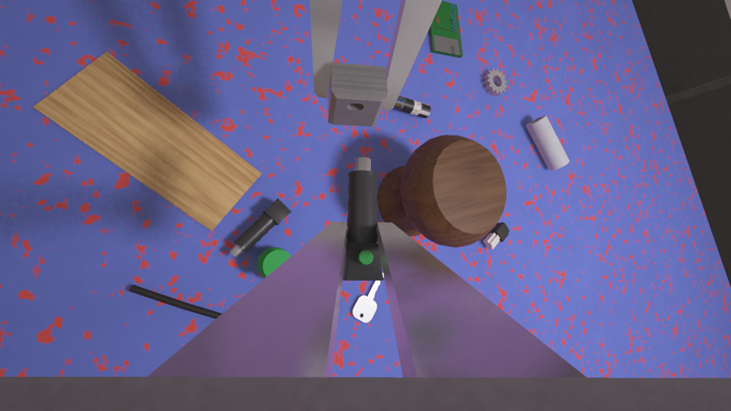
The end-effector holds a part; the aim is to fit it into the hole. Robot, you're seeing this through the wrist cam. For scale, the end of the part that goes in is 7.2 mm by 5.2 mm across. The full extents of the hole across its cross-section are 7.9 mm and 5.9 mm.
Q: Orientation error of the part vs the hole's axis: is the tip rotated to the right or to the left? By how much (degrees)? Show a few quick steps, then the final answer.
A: Tip at (363, 159)
50 mm back along its center line: (361, 271)
If it were straight, that would be at (366, 271)
The difference has a component of 5.0 px to the left
At about 2.4 px/mm, that's 5.0 / 2.4 = 2.1 mm
Its rear end leans asin(2.1 / 50) = 2° that way, so its tip points to the right
So: Right, 2°

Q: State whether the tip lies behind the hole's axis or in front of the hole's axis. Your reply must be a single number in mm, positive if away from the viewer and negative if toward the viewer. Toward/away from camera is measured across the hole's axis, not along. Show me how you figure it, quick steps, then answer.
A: Tip at (363, 159), hole at (355, 107)
Gap along the axis ≈ 24.9 mm
Pushed straight in, it lands at (361, 110)
Its miss has a component of 3.7 px away from the viewer
Scale that way ≈ 1.15 px/mm
Offset = 3.7 / 1.15 = 3.2 mm
So: +3.2
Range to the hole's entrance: 15.3 cm
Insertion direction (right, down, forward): [-0.03, -0.97, 0.24]
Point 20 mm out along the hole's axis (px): (356, 146)
